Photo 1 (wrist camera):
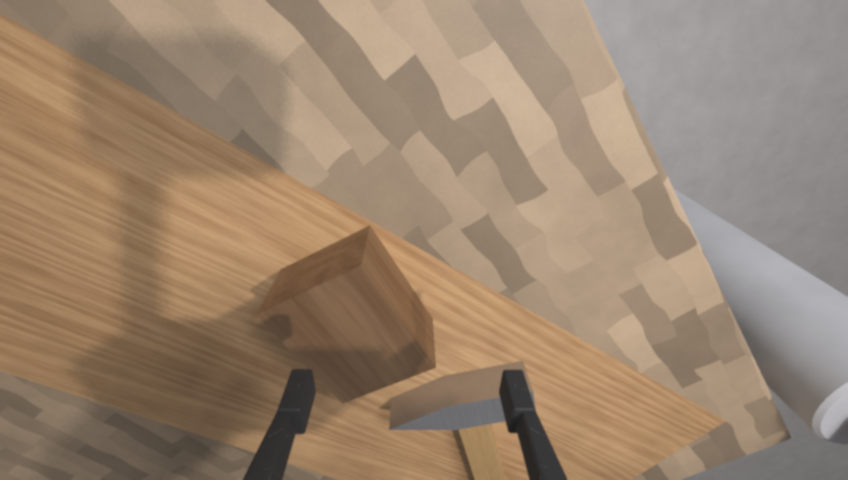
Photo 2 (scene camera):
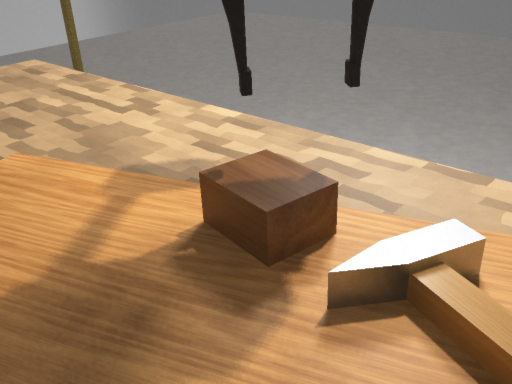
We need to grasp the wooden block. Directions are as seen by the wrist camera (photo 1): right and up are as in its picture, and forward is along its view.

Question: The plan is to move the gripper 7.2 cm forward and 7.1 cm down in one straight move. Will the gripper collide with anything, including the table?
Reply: No.

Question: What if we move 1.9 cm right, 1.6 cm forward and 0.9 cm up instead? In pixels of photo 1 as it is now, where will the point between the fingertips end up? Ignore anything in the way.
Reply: (458, 342)

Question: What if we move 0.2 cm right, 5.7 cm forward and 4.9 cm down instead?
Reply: (417, 437)

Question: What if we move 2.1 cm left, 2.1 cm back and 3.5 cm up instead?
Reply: (334, 289)

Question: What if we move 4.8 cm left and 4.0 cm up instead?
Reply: (272, 267)
